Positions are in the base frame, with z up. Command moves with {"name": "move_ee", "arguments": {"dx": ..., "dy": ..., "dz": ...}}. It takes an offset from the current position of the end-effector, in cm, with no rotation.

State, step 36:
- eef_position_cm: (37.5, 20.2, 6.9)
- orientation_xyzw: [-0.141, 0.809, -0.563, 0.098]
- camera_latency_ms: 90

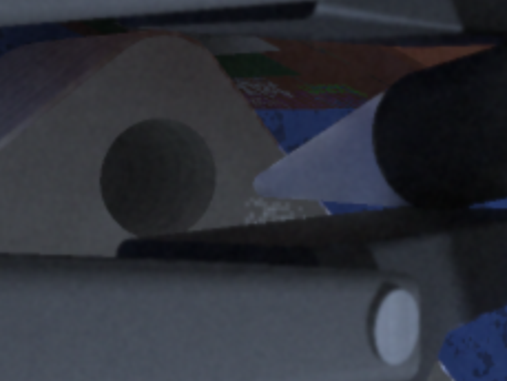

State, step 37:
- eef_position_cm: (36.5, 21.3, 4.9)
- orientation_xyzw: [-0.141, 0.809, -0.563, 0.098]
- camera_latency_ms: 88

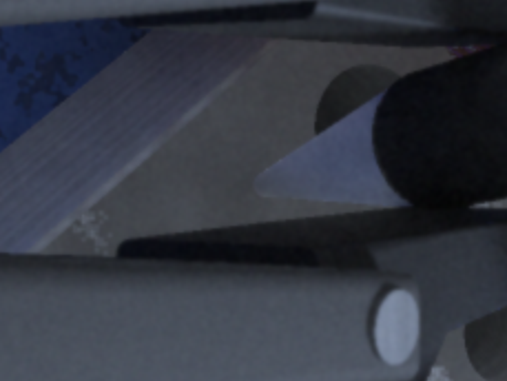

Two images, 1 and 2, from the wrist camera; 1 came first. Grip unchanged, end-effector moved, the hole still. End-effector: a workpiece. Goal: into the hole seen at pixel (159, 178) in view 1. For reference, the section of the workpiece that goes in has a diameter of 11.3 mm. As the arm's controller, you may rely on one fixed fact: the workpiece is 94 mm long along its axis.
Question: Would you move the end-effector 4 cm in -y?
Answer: {"name": "move_ee", "arguments": {"dx": 0.0, "dy": -4.0, "dz": 0.0}}

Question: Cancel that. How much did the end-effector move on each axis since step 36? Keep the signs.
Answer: (-1.0, 1.1, -2.0)

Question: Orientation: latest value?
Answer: [-0.141, 0.809, -0.563, 0.098]
